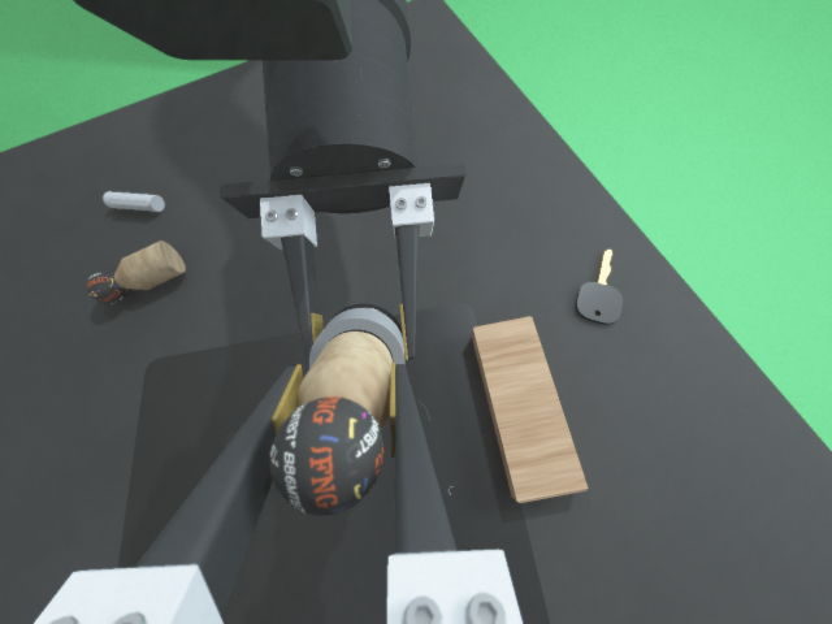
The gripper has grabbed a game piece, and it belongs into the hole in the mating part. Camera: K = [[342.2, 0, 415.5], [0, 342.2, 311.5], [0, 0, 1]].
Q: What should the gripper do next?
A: It's lined up and straight, so guide it straight in.
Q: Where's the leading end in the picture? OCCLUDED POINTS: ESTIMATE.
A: (356, 366)
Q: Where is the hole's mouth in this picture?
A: (357, 364)
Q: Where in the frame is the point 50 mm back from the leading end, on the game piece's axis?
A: (328, 453)
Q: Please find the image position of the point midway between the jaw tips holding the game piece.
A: (348, 382)
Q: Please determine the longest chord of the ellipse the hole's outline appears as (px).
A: 72 px
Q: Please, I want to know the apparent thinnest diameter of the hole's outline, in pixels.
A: 67 px
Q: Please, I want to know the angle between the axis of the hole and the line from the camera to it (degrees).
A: 22.6 degrees
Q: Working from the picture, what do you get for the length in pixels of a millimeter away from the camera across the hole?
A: 2.6
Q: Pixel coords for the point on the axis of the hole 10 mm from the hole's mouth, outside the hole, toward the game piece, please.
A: (353, 375)
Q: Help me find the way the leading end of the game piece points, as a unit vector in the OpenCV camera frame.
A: [-0.05, -0.22, 0.97]
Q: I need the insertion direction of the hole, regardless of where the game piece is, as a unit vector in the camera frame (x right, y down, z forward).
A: [-0.05, -0.22, 0.97]
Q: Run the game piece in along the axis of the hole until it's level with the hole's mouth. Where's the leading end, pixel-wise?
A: (357, 362)
